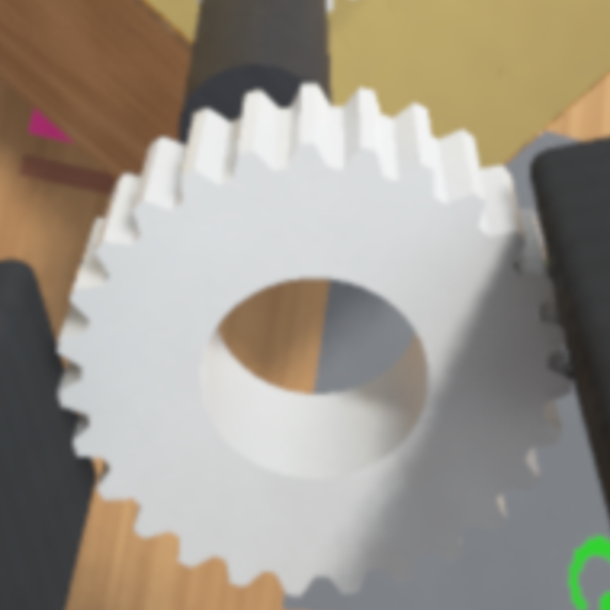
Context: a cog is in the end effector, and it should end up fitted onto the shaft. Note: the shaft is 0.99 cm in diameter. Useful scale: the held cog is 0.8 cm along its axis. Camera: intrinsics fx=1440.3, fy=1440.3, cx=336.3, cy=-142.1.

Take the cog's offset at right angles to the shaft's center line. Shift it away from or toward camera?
Toward
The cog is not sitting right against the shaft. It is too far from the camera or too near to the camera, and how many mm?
Too far from the camera, by 7.9 mm.
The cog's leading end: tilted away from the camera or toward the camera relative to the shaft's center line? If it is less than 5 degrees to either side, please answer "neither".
neither
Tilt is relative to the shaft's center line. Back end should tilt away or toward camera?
away
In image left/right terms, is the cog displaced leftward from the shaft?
No
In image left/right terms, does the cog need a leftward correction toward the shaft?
Yes
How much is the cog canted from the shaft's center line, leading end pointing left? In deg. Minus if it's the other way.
-1.4
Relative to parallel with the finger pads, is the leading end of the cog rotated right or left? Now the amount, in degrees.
0.0 degrees
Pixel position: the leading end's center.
(316,303)
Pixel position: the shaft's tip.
(255,135)
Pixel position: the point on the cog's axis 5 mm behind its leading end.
(315,351)
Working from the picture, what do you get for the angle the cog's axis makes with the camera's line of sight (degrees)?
31.6 degrees
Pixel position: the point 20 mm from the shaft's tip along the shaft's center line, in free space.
(243,322)
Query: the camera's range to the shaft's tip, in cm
9.3 cm
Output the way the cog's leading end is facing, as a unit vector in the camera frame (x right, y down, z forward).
[0.00, -0.25, 0.97]
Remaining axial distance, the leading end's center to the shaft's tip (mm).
6.4 mm
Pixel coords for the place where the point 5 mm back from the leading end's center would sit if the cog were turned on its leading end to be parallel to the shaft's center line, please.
(317,353)
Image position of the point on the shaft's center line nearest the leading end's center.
(252,186)
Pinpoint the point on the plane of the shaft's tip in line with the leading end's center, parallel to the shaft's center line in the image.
(315,246)
